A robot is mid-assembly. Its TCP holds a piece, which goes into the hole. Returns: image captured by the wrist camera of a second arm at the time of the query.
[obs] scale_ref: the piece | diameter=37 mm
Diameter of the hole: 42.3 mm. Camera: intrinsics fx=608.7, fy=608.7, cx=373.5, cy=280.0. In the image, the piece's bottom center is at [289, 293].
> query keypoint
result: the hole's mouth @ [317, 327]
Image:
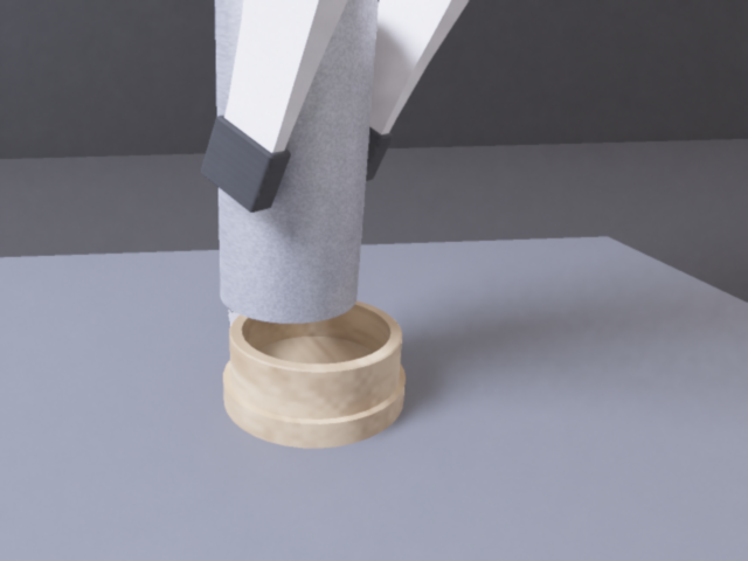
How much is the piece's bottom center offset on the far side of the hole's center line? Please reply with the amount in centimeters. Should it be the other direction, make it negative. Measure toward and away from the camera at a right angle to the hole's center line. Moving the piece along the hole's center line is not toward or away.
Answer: -0.2
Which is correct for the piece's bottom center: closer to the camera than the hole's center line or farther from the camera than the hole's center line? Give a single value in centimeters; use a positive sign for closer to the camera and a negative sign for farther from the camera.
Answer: 0.2
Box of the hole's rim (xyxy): [242, 299, 390, 364]
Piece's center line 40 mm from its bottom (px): [293, 146]
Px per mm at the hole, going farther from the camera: 1.5
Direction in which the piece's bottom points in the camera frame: [-0.08, 0.93, 0.37]
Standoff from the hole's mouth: 1.1 cm
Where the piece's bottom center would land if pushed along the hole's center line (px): [289, 330]
